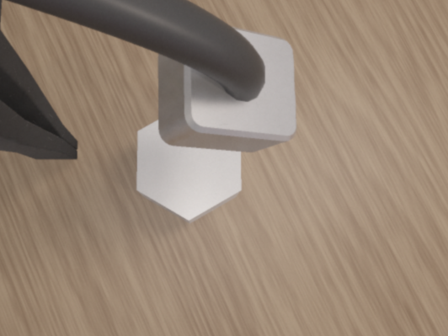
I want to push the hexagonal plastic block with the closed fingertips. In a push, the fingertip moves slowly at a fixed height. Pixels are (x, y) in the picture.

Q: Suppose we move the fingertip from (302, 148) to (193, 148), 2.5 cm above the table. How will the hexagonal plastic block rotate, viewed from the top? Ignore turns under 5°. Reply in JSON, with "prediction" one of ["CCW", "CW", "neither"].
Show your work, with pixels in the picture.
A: In the picture, it goes mostly left.
The center of mass is at (189, 166).
The push's line passes above the center of mass.
Pushing left, above the center of mass, turns it counterclockwise.
Answer: {"prediction": "CCW"}
